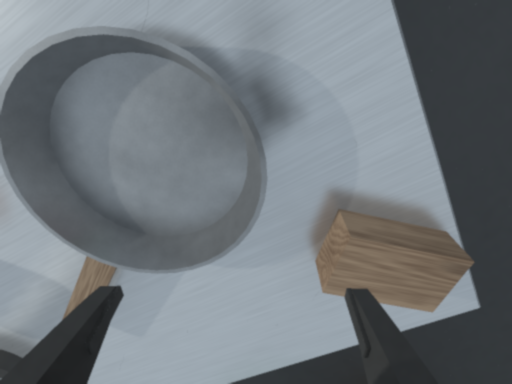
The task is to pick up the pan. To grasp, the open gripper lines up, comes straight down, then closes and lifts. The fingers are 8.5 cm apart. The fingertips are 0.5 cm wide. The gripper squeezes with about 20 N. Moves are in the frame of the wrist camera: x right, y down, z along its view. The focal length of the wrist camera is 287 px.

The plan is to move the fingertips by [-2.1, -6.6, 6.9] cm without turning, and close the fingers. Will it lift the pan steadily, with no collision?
No

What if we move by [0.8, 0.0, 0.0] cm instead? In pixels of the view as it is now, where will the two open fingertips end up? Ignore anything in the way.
[144, 290] and [366, 292]

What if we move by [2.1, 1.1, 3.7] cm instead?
[197, 285] and [363, 287]

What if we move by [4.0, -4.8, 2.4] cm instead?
[232, 169] and [415, 170]

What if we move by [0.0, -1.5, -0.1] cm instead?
[122, 252] and [345, 254]

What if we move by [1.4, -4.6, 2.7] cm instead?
[178, 174] and [356, 175]

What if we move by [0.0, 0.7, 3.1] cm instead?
[152, 282] and [325, 284]

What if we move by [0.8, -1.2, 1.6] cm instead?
[158, 250] and [353, 251]
